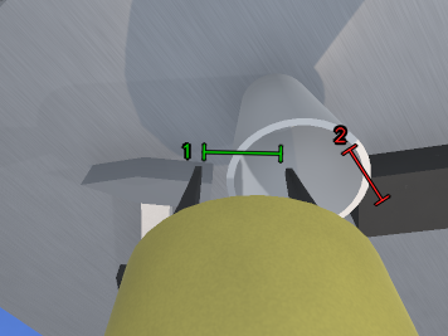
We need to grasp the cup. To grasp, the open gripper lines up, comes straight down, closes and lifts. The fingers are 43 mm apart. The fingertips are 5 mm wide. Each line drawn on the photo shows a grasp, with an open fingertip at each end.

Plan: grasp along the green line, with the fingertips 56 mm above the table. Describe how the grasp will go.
It's held firmly, and lifts cleanly.
